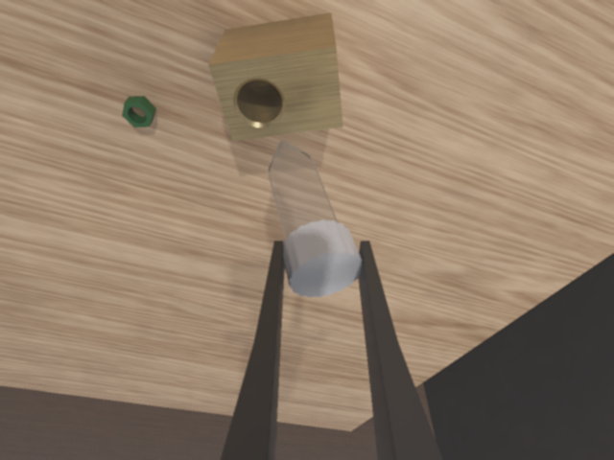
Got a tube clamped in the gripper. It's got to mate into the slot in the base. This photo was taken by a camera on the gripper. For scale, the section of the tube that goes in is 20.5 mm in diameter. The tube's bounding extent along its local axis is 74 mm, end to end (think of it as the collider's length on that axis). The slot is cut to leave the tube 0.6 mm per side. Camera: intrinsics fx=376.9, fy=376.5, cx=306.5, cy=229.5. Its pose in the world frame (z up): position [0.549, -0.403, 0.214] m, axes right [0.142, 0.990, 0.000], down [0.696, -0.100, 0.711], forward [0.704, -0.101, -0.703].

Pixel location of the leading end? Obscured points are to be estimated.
[283, 145]
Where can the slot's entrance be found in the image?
[259, 104]
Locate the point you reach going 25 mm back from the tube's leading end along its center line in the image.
[294, 180]
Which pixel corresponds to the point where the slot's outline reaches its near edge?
[261, 81]
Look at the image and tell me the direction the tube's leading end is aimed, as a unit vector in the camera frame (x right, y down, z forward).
[-0.23, -0.73, 0.64]
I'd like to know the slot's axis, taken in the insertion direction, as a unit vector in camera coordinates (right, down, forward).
[0.00, -0.71, 0.70]
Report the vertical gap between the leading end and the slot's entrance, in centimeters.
1.7
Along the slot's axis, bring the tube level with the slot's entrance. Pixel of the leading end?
[284, 125]
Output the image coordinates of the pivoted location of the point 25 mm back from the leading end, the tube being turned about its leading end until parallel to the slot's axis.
[280, 178]
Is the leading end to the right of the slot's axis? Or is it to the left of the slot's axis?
Right
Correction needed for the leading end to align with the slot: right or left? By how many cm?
1.3 cm left
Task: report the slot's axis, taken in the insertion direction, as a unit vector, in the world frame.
[0.00, 0.00, -1.00]
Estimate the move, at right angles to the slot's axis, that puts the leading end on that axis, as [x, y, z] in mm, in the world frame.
[-12.7, -9.7, 0.0]
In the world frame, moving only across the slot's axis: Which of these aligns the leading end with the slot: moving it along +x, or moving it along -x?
-x
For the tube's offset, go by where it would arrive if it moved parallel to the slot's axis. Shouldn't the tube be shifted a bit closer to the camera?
Yes
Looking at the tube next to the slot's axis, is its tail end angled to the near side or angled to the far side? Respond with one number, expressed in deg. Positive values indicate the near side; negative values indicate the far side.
-1
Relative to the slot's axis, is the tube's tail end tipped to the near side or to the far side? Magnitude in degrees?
1° to the far side
